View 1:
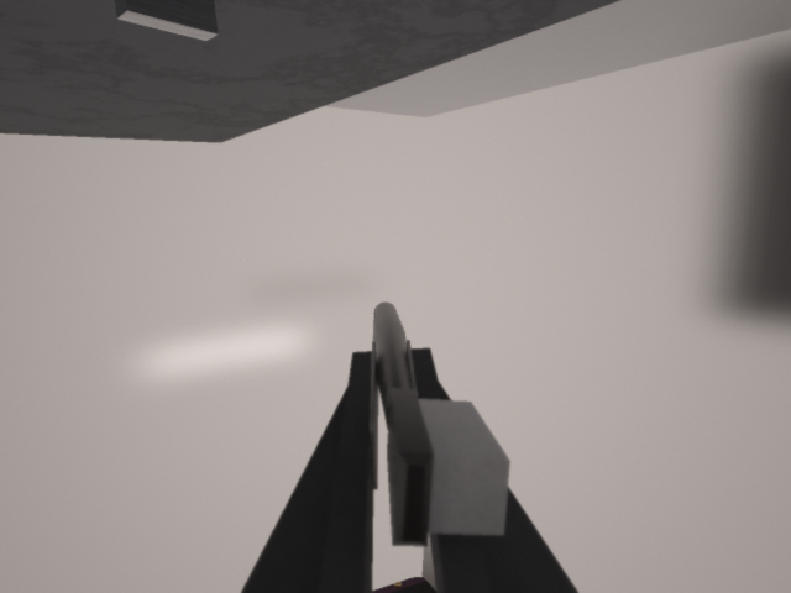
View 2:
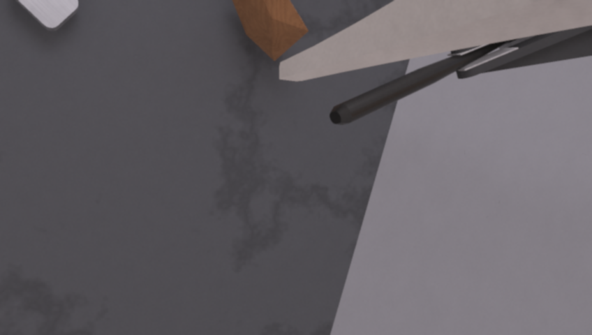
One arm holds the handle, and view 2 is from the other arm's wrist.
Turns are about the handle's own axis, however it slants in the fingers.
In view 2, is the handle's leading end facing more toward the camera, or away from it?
Toward
